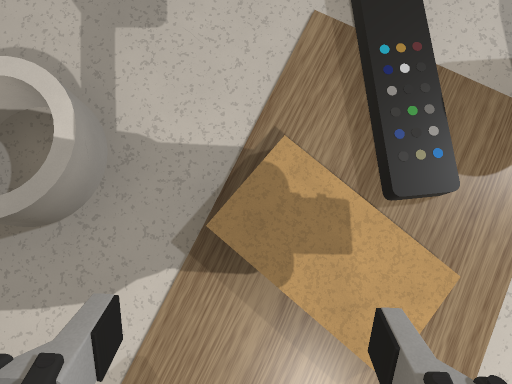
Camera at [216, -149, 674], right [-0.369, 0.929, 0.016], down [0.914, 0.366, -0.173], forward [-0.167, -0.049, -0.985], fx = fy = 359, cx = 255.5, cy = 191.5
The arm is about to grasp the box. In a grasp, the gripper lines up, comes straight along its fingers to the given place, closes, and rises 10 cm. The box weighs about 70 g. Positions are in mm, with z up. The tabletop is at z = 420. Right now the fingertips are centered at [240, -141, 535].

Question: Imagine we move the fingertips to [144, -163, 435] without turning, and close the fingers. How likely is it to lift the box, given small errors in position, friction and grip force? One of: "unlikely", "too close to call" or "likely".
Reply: unlikely

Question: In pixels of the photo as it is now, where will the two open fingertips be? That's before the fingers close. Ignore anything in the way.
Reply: [204, 144] and [337, 151]

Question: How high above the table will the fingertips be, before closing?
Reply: 15 mm
